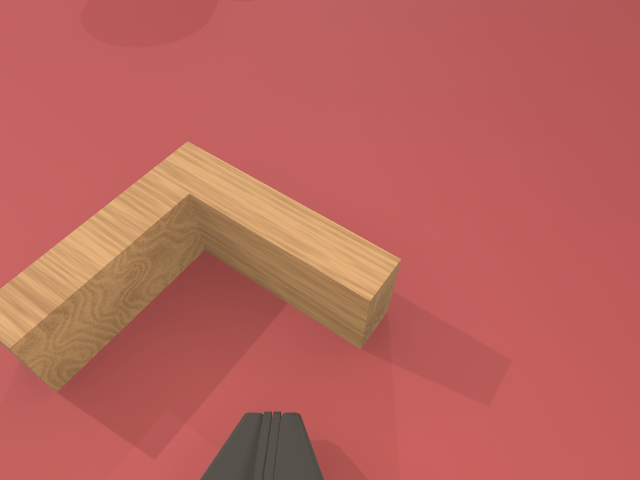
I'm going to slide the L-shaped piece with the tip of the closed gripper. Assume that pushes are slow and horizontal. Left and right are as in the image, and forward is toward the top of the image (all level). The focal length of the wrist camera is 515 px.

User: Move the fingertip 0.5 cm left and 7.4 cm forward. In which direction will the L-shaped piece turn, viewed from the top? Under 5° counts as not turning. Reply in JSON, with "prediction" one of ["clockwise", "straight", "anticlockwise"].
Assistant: {"prediction": "anticlockwise"}

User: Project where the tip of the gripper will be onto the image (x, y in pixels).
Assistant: (270, 217)

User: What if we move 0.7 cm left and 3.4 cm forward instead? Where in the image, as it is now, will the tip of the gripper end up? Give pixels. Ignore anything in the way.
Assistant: (255, 314)
